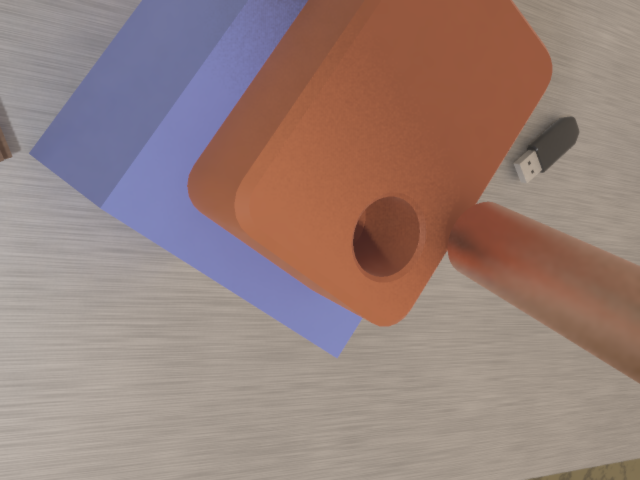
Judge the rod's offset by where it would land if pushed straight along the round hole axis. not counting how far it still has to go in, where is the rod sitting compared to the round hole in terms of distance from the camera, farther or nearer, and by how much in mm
farther, 17.3 mm
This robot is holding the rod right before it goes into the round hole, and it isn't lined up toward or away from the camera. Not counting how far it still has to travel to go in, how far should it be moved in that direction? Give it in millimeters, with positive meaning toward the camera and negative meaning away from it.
+17.3 mm
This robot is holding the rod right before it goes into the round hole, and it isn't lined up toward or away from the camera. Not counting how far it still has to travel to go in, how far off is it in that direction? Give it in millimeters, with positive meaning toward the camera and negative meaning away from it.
-17.3 mm
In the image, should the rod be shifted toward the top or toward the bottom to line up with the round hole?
Toward the bottom
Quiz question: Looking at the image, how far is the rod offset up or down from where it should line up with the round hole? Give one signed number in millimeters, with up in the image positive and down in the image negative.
+5.0 mm
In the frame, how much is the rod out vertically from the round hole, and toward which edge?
5.0 mm, toward the top edge
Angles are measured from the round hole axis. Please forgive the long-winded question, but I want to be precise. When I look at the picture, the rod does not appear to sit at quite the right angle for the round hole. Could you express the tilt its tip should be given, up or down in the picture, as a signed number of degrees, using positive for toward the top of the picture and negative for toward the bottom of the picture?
-9°
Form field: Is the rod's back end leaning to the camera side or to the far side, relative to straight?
The back end leans 2° to the camera side.
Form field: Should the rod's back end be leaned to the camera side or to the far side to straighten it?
The back end should be leaned 2° to the far side.
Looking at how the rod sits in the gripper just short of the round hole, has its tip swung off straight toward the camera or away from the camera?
Its tip has swung 2° away from the camera.
